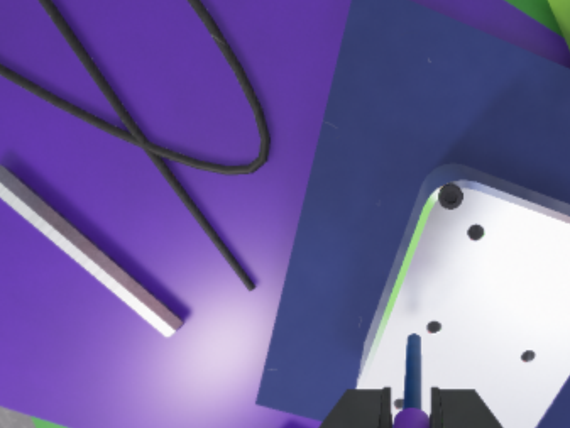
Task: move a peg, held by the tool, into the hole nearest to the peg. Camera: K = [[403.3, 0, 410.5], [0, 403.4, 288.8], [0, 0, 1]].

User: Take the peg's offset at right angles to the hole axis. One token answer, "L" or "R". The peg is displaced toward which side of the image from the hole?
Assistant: L
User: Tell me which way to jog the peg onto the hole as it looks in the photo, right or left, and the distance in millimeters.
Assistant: Right, 6.3 millimeters
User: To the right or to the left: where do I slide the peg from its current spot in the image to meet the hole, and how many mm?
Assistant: To the right, 6.3 mm
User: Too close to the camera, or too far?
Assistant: Too close.
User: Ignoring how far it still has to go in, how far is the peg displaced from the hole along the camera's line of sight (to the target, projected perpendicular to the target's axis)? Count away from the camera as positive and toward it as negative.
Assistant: -1.9 mm
